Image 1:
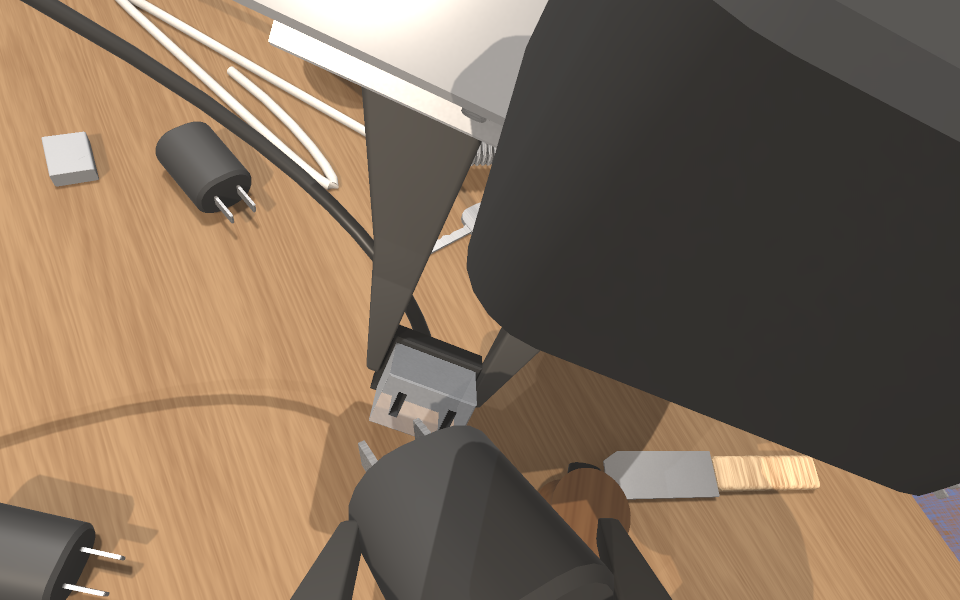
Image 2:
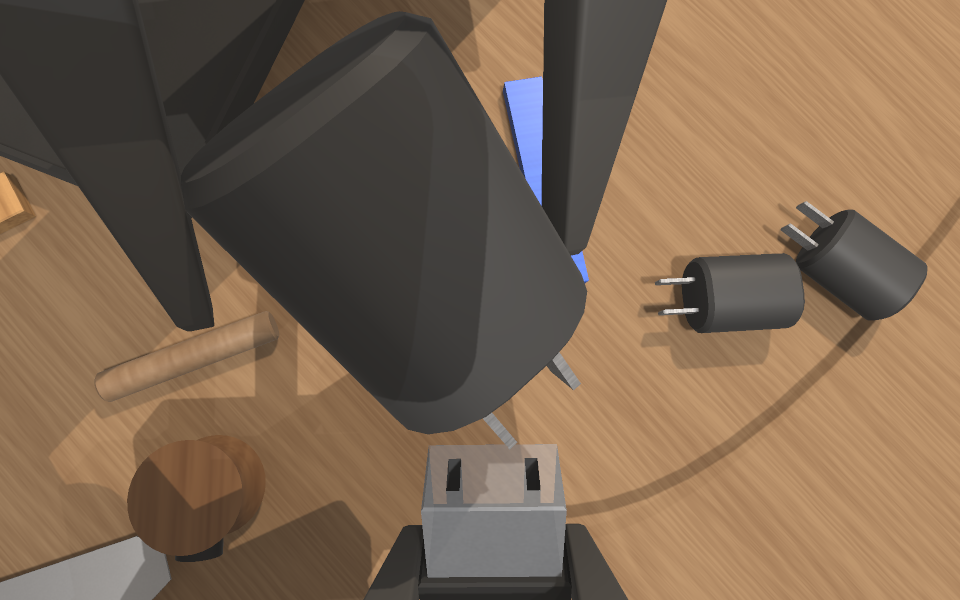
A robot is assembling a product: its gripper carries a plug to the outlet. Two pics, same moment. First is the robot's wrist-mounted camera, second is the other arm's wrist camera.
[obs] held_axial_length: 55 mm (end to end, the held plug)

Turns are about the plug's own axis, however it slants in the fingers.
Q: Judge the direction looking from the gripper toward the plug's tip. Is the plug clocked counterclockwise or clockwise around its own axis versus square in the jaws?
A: Counterclockwise
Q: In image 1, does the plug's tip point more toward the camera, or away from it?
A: Away
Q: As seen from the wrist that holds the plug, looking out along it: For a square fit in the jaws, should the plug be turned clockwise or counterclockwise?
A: Clockwise
